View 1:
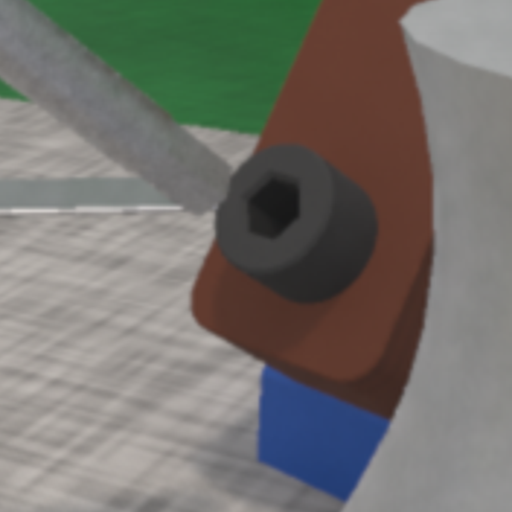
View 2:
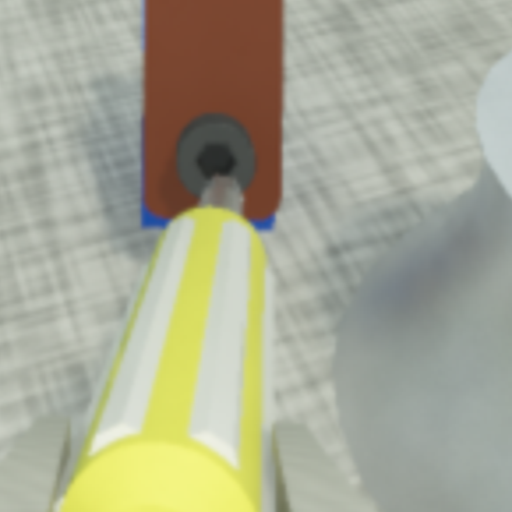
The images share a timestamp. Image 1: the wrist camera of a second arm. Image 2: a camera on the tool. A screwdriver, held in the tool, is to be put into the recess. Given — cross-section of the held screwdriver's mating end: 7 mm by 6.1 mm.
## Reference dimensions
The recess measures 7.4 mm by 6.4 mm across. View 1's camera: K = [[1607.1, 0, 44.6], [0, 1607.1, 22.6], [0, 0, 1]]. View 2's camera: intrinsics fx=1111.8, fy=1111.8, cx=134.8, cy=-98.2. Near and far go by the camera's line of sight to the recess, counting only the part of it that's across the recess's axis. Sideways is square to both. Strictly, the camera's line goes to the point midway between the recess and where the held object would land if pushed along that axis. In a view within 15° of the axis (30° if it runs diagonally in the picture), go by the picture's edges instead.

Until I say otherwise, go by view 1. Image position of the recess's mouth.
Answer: [270, 206]
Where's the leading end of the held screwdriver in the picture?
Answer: [208, 188]
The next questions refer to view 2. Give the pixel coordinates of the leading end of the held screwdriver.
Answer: [223, 193]
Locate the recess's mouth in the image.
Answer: [216, 163]
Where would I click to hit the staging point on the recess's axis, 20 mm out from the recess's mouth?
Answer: [220, 195]
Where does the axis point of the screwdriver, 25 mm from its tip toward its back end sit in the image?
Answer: [216, 230]
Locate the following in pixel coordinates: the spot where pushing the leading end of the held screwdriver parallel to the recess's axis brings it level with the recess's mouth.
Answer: [220, 176]
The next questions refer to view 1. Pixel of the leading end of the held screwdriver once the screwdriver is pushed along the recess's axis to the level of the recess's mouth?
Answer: [267, 228]
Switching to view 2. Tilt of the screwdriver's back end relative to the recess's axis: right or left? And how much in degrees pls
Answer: 4 degrees left
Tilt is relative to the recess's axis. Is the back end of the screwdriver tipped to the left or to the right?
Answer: left
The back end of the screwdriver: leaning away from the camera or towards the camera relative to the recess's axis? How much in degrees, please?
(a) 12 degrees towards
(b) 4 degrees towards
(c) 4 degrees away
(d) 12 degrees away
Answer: b
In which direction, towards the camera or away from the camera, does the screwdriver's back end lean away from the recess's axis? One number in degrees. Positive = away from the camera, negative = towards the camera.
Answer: -4
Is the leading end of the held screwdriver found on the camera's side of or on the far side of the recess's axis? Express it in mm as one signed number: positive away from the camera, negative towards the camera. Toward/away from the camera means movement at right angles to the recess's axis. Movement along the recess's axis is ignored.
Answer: 2
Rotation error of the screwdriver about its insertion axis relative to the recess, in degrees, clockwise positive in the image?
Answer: +9
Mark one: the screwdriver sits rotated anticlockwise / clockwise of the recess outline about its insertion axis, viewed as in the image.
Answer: clockwise
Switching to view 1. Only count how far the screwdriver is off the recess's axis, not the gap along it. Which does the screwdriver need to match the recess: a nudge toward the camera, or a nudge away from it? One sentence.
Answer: It needs a nudge away from the camera.
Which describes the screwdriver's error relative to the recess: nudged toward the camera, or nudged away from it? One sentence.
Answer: It's nudged toward the camera.
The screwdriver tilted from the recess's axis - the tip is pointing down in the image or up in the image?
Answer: down
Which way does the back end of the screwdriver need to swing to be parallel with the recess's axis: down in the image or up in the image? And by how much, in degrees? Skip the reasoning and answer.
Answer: 3 degrees down
